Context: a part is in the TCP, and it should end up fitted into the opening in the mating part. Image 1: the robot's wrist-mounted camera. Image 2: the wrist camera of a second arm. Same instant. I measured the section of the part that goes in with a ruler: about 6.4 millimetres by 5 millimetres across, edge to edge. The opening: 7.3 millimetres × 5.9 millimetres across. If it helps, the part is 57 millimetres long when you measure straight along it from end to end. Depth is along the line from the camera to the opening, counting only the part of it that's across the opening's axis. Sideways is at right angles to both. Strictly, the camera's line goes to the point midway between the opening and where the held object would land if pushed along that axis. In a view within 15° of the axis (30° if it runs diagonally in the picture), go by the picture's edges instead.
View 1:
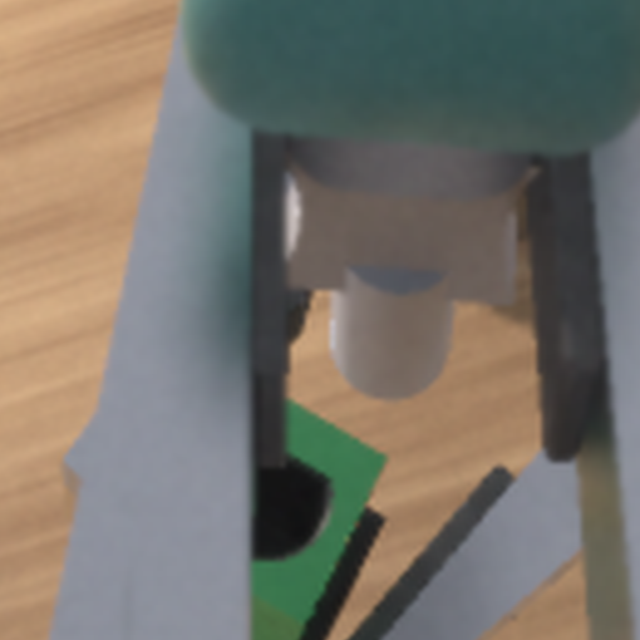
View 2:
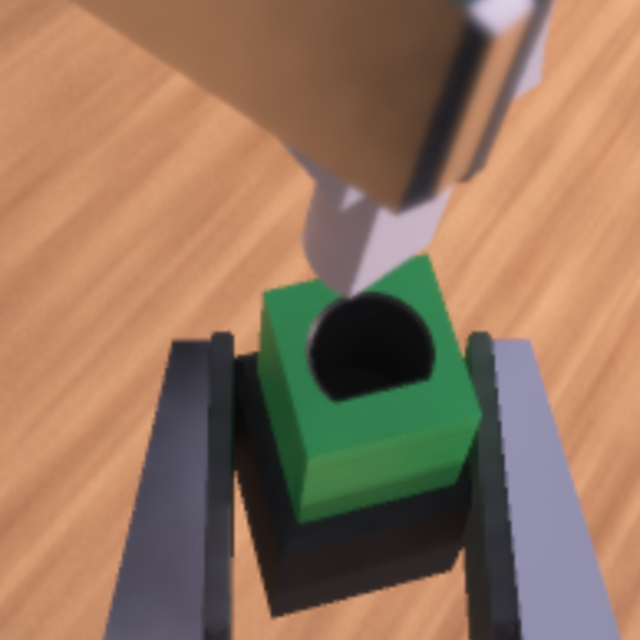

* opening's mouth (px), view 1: (267, 491)
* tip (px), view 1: (390, 341)
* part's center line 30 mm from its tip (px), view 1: (412, 95)
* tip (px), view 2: (365, 246)
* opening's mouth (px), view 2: (370, 351)
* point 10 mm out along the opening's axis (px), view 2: (385, 284)
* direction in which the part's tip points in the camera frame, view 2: [-0.14, 0.62, 0.77]
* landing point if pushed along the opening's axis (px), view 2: (335, 406)
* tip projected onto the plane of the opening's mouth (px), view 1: (333, 476)
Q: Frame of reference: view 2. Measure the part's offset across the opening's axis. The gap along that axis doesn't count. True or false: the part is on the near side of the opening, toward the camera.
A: True
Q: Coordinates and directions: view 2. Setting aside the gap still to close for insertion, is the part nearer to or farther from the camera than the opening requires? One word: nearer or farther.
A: nearer
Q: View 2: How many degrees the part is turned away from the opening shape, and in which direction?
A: 23° counterclockwise
